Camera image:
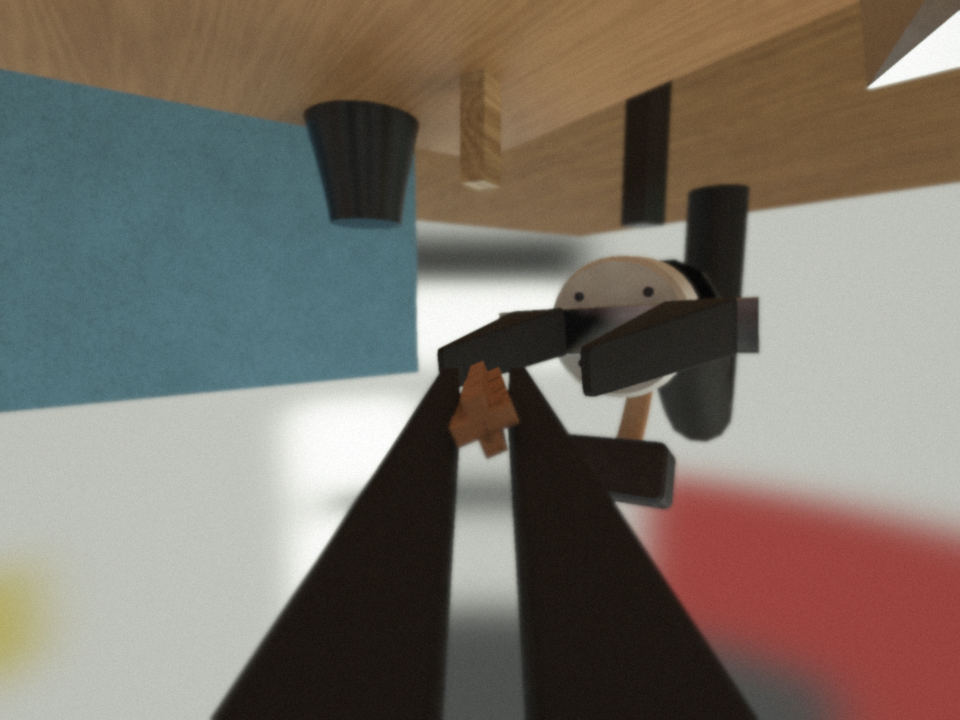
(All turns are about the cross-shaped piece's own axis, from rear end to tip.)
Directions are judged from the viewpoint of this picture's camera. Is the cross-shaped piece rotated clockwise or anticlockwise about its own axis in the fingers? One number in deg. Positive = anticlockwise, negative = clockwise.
23.3
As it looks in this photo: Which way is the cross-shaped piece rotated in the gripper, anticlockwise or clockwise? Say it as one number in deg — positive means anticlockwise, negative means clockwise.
23.3
